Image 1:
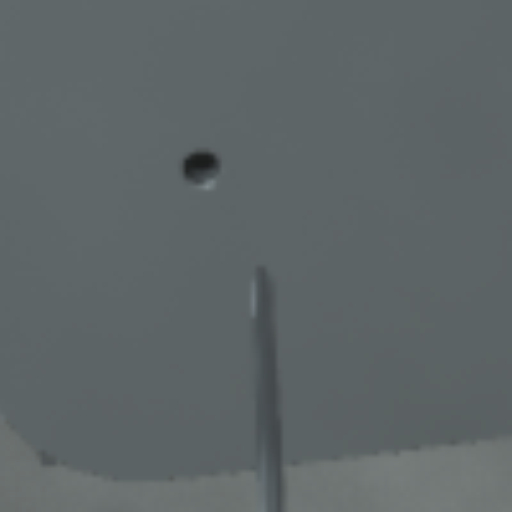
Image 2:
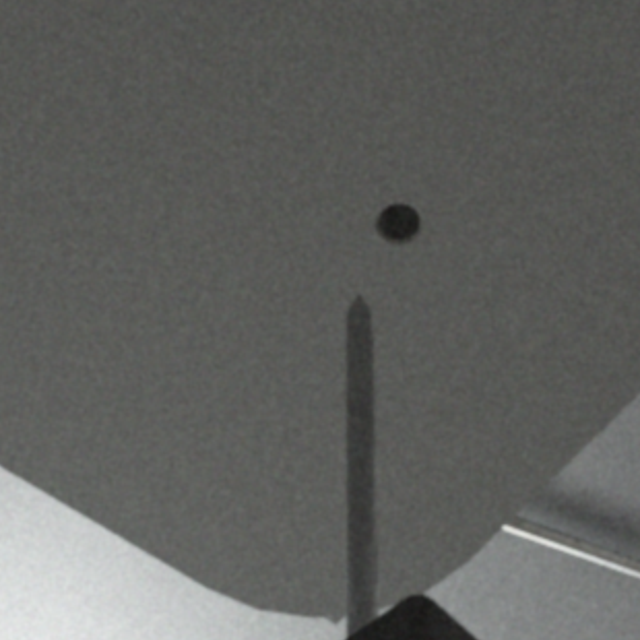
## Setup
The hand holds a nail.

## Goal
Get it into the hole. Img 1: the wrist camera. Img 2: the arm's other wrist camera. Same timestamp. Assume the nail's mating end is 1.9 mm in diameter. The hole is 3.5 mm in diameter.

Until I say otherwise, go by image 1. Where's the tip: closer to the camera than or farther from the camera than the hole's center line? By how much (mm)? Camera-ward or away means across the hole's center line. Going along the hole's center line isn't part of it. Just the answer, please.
farther, 0.5 mm

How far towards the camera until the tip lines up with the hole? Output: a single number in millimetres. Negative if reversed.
0.5

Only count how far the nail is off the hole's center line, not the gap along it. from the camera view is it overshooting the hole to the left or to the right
to the right

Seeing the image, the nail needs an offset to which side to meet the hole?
The left
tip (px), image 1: (261,266)
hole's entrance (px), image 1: (201,169)
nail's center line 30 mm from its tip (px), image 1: (269,466)
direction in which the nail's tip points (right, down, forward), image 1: [0.00, -0.51, 0.86]
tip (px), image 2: (359,295)
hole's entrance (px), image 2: (399,223)
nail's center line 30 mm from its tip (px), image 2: (361,549)
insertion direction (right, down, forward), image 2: [0.00, -0.51, 0.86]
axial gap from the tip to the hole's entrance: 18.8 mm
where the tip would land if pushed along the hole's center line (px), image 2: (358,177)
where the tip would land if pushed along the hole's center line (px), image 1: (257,173)

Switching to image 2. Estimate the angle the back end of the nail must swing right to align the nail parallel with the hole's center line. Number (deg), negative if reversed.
0.0

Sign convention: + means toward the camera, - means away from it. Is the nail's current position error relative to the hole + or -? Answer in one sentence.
The error is +.

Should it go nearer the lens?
No
